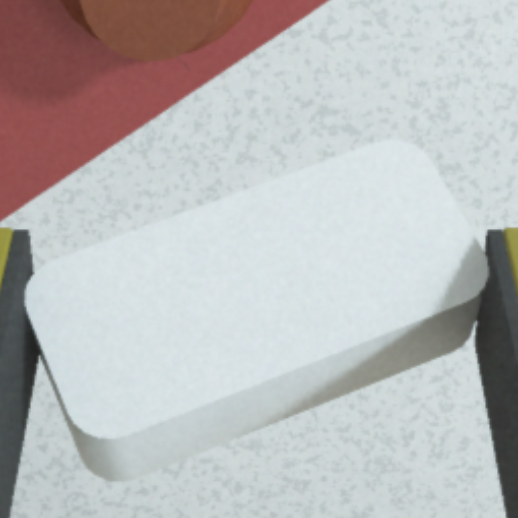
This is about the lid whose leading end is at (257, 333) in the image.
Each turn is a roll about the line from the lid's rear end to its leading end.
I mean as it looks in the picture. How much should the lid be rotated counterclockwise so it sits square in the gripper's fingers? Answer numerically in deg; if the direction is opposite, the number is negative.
-23
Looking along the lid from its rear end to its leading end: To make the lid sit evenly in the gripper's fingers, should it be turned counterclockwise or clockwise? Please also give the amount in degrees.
clockwise, 23°
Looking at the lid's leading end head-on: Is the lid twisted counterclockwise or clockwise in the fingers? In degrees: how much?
clockwise, 23°
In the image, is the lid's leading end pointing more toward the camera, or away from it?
away
